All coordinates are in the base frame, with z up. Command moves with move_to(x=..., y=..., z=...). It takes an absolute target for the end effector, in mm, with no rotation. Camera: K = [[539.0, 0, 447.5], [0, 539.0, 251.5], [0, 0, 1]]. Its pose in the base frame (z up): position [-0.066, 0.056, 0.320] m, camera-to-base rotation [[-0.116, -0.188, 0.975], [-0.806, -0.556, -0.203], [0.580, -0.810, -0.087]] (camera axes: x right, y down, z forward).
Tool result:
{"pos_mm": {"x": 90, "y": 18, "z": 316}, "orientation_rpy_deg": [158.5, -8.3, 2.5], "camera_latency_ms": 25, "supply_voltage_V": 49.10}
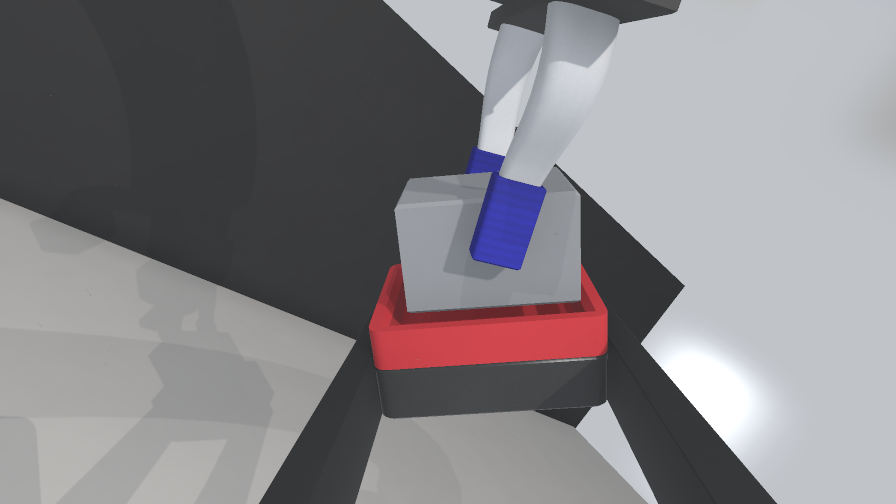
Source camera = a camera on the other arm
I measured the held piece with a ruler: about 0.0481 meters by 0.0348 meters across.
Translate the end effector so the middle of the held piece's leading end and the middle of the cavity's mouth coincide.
move_to(x=90, y=19, z=314)
